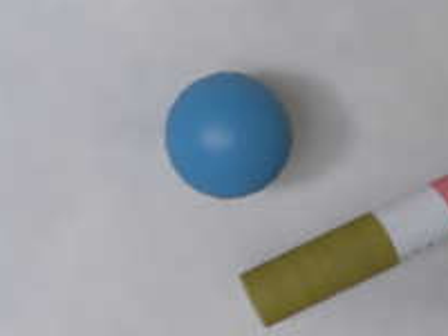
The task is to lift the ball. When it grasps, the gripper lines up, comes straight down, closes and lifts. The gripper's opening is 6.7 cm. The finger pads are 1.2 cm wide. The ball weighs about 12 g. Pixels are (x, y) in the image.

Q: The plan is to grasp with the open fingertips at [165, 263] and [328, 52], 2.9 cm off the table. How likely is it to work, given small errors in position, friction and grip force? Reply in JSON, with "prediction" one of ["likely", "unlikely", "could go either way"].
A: {"prediction": "unlikely"}
